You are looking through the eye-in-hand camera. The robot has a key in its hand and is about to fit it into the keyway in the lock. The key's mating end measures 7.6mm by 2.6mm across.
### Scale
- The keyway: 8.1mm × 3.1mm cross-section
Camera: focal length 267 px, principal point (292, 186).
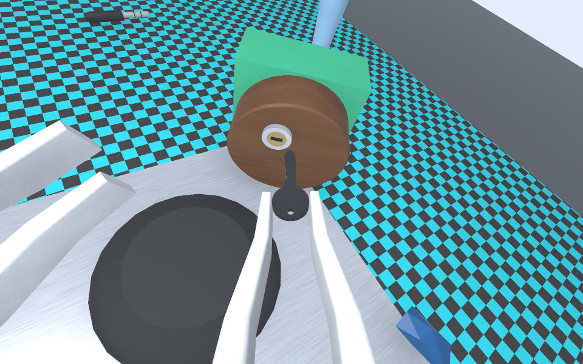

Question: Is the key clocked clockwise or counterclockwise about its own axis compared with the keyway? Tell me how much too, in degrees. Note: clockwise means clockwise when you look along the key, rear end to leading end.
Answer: Hard to tell from this view: somewhere between 5.0 degrees counterclockwise and 34.0 degrees counterclockwise. A closer look or another angle would help.
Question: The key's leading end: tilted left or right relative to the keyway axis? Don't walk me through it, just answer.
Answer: Left
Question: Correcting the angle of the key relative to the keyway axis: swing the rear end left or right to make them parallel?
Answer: Left
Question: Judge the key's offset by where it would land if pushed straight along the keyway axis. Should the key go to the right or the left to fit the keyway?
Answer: It should go to the left.
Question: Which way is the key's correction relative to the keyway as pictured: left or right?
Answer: Left
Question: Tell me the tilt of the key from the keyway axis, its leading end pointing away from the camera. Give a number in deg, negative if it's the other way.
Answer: -0.3
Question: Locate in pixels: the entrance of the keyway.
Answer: (276, 139)
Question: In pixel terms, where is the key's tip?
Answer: (289, 151)
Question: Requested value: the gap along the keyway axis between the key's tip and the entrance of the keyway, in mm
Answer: 9
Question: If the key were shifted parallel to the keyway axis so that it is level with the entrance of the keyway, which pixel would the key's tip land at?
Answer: (290, 141)
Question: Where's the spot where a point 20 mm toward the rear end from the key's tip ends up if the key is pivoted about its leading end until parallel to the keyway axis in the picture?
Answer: (286, 175)
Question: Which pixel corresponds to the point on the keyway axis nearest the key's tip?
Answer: (274, 149)
